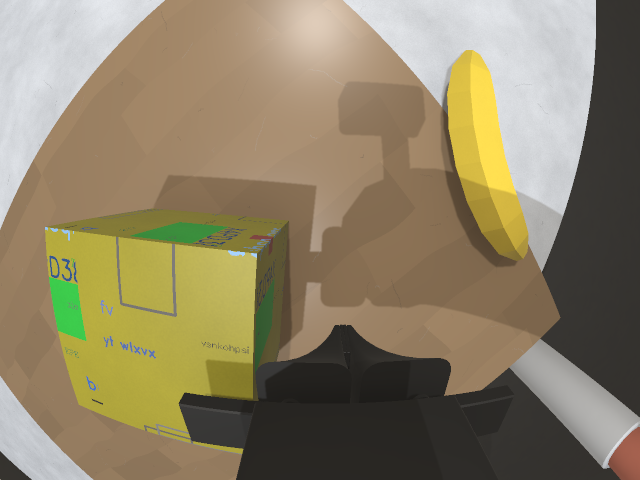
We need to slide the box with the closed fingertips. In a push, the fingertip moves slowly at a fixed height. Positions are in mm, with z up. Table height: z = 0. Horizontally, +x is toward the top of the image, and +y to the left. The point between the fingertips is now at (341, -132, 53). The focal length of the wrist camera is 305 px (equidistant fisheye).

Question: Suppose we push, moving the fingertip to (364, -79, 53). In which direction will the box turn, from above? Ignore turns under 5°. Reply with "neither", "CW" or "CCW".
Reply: CCW

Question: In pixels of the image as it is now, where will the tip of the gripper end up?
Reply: (214, 285)

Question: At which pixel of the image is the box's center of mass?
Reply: (184, 308)

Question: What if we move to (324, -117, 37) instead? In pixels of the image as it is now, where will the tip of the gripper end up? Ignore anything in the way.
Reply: (309, 353)

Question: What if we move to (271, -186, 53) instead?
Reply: (434, 438)
